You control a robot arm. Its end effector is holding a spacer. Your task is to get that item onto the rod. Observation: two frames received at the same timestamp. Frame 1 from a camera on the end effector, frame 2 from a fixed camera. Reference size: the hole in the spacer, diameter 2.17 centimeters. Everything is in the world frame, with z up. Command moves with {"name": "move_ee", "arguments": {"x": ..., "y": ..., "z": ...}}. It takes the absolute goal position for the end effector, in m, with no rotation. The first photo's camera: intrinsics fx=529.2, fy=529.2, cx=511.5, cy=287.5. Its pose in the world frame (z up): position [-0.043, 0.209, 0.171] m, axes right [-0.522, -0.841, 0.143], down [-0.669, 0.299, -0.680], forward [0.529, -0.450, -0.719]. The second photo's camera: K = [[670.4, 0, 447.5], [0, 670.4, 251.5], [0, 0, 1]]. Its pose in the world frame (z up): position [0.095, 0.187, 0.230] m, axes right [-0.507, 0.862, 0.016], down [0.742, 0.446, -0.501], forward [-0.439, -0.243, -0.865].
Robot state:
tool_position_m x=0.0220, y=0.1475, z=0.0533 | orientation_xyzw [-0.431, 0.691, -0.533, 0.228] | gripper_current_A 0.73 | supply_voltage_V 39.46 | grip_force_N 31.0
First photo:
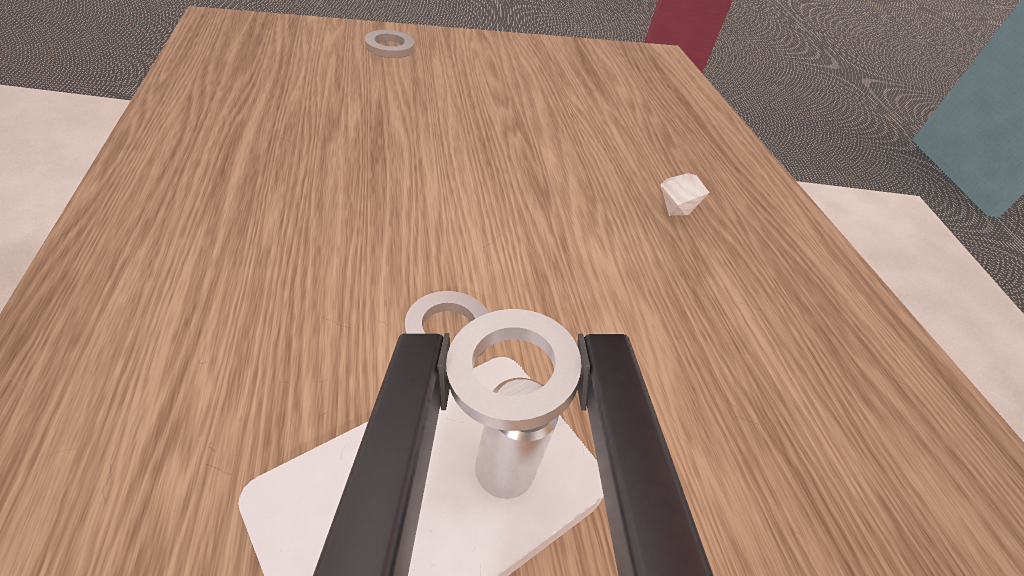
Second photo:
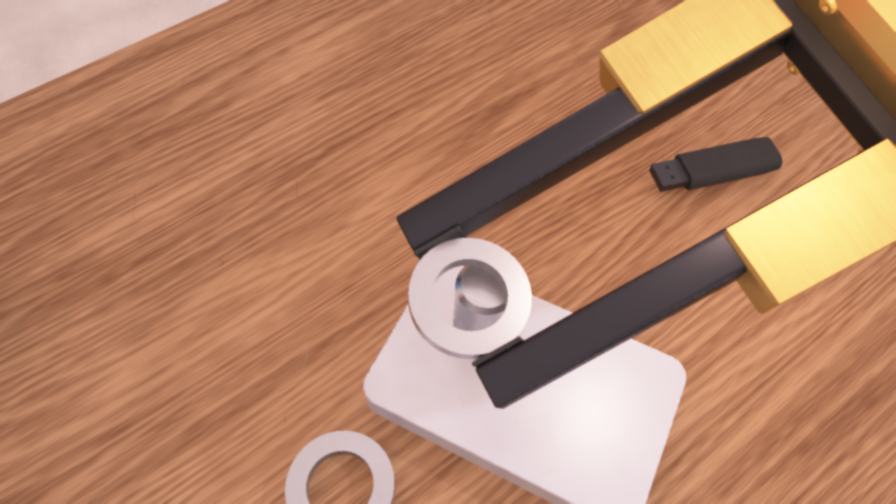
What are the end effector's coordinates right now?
x=0.0220, y=0.1475, z=0.0533

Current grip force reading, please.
31.0 N
